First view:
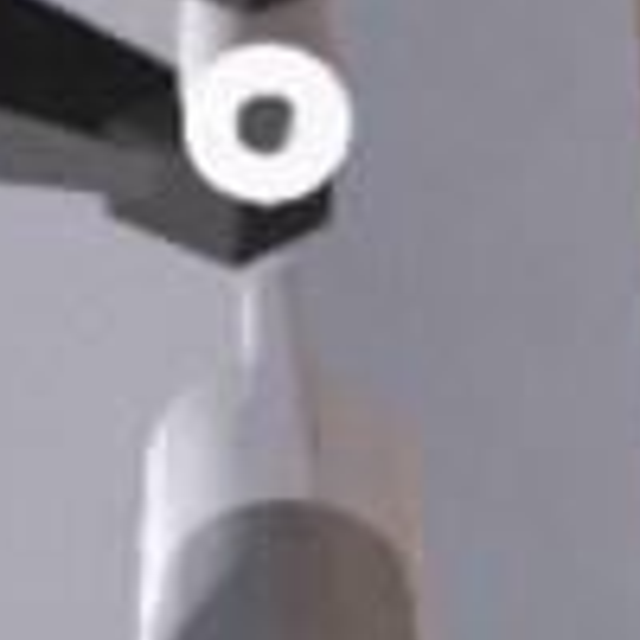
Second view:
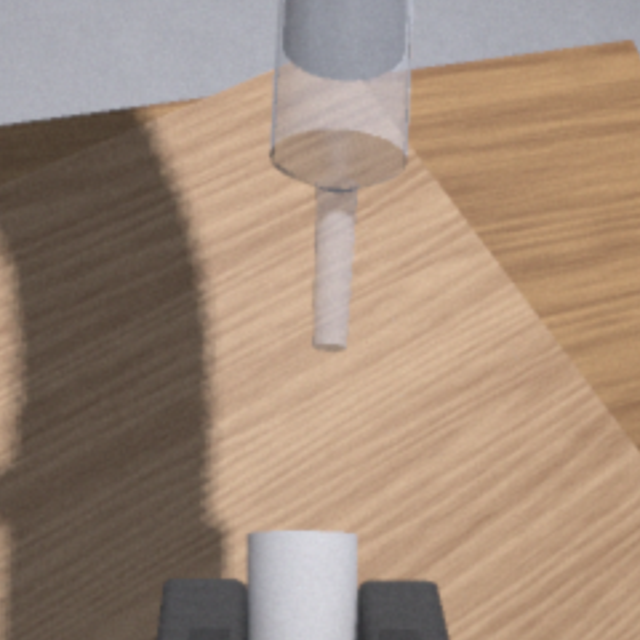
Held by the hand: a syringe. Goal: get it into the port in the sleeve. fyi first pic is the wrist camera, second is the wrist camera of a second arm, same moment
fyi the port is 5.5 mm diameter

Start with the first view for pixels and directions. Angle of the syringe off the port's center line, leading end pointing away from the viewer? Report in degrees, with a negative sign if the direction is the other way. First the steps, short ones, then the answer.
If it were straight, the syringe would be seen about 27° from end-on
It's seen about 29° from end-on
Its tail end leans 29 - 27 = 2° away from the viewer, so its leading end points toward the viewer
So: -2
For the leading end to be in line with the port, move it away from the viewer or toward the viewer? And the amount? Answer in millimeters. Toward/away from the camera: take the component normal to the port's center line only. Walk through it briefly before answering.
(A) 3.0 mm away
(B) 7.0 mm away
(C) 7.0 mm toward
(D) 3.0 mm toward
The first view: leading end at x=273, y=291, port at x=267, y=124
The second view: leading end at x=329, y=347, port at x=302, y=534
Let g be the gap along the axis, d the offset away from the first view's camera, and s the offset to the right in the first view
s ≈ -0.6 mm
In the first view it looks 11.8 mm out along the axis: 0.4 g + 0.92 d = 11.8
In the second view it looks 22.7 mm out along the axis: 1.0 g - 0.01 d - 0.06 s = 22.7
Solving: g = 22.7 mm, d = 3.0 mm
So: D
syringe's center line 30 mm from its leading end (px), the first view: x=281, y=530
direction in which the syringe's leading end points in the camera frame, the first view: [-0.04, -0.61, 0.79]
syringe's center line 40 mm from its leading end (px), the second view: x=344, y=31
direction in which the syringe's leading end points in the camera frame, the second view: [-0.05, 1.00, -0.08]
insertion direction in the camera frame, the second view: [-0.01, 1.00, -0.10]
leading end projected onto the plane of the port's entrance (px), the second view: x=327, y=534
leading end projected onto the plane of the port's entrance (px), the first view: x=262, y=160
